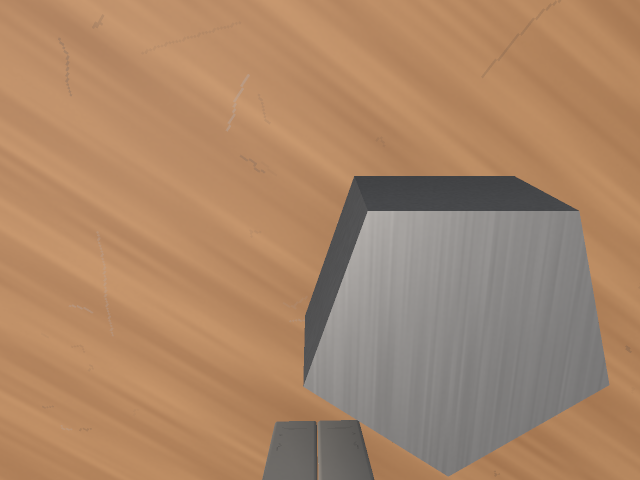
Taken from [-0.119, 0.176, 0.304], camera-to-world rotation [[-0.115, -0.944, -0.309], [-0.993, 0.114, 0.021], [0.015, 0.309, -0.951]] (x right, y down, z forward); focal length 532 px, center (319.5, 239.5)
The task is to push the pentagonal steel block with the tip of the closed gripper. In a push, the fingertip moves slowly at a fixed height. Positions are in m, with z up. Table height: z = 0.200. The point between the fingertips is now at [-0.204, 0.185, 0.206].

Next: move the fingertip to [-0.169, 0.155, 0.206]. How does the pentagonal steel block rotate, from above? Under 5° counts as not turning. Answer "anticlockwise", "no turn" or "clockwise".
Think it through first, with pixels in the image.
The push goes from [317, 464] to [445, 309].
In the image, it goes mostly up.
The center of mass is at [442, 306]. Projected to the push's height, it's at [433, 290].
The push's line passes right of the center of mass.
Pushing up, right of the center of mass, turns it counterclockwise.
Answer: anticlockwise

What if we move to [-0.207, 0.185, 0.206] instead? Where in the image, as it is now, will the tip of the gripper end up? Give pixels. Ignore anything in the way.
[319, 474]
